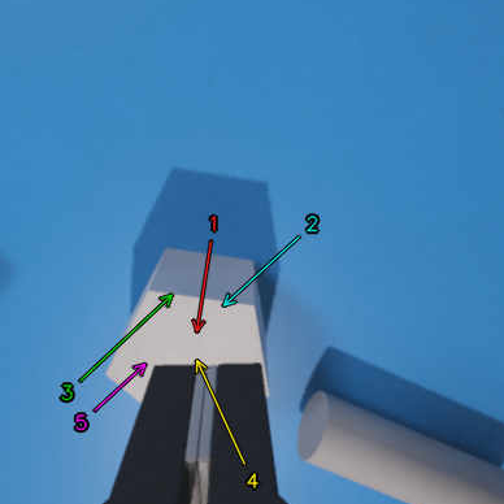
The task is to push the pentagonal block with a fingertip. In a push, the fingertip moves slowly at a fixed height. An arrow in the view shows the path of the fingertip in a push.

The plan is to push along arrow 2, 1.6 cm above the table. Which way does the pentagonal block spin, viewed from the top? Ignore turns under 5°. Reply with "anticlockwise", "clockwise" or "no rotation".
no rotation
